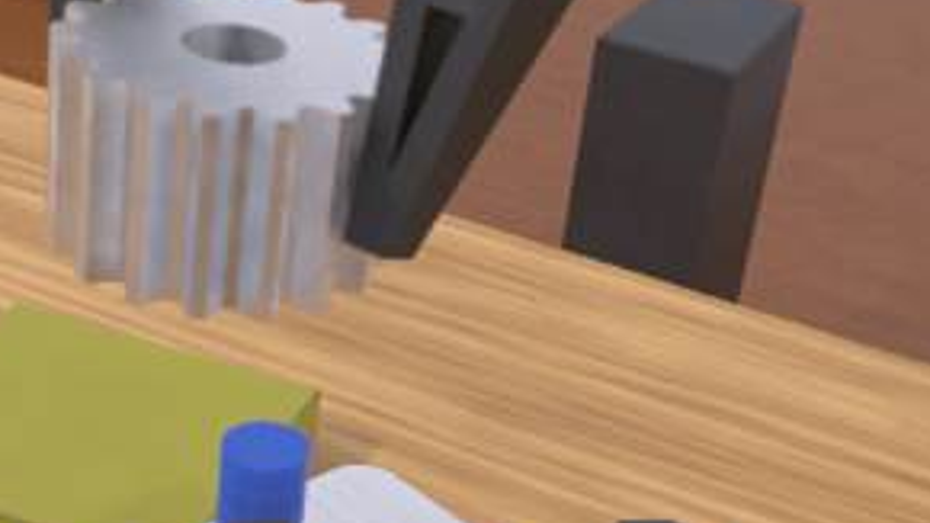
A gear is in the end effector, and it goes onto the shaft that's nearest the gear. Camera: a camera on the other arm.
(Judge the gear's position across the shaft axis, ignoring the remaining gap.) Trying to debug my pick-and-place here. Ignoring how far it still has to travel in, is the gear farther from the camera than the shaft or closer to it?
Closer
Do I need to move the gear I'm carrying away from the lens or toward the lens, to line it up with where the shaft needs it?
I need to move it away from the lens.
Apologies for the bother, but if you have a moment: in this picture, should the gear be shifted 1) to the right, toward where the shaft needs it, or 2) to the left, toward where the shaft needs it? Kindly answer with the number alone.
1
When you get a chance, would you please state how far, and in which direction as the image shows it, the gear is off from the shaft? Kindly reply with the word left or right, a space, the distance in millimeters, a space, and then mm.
left 5.8 mm
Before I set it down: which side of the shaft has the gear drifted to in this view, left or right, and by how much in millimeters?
Left, 5.8 millimeters
